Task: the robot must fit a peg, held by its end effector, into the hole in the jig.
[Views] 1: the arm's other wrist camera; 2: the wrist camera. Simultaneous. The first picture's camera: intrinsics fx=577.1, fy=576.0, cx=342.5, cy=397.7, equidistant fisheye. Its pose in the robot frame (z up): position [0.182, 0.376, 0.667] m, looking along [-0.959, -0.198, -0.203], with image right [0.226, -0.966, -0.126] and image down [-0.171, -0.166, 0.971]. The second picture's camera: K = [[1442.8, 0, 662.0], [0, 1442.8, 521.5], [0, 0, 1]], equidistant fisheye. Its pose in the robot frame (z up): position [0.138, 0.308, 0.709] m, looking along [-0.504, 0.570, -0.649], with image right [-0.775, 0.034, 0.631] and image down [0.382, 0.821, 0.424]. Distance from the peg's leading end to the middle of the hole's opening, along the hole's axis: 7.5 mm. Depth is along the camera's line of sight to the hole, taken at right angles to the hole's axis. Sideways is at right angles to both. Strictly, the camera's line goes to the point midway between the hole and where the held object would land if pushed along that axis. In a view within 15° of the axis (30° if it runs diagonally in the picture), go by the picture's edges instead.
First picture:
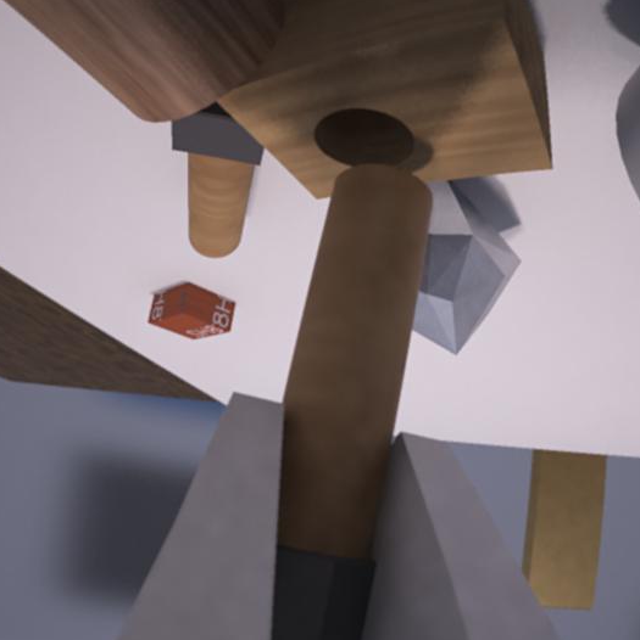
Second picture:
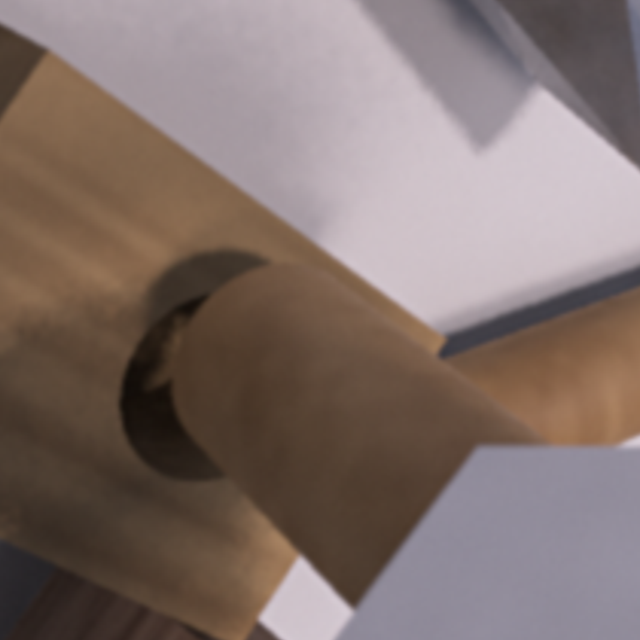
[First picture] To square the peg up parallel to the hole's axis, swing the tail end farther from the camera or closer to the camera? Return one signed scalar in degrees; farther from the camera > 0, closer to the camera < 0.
1
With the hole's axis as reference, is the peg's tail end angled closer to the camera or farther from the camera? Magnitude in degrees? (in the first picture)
Closer, 1°
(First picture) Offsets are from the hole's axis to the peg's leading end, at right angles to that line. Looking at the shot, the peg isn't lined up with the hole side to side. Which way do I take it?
Left
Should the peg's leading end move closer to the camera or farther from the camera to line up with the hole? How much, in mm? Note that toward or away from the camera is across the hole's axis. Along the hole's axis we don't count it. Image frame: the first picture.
Closer, 3.1 mm
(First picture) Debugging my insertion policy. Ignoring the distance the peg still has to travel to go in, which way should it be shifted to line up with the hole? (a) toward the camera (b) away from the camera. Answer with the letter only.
a
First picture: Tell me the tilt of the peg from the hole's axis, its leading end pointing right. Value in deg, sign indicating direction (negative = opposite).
4
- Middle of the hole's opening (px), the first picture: x=364, y=140
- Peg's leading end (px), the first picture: x=384, y=190
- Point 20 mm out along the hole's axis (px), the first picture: x=349, y=244
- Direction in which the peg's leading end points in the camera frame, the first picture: [0.19, -0.96, 0.21]
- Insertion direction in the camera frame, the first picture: [0.13, -0.97, 0.20]
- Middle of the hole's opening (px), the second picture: x=213, y=389
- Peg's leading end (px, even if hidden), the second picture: x=264, y=358
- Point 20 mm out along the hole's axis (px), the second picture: x=324, y=488
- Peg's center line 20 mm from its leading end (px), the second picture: x=395, y=478
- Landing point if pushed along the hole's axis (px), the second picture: x=226, y=327
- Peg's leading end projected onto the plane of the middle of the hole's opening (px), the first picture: x=388, y=154
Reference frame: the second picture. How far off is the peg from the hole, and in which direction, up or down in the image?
4.5 mm up
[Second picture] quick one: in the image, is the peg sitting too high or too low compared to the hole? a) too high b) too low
a
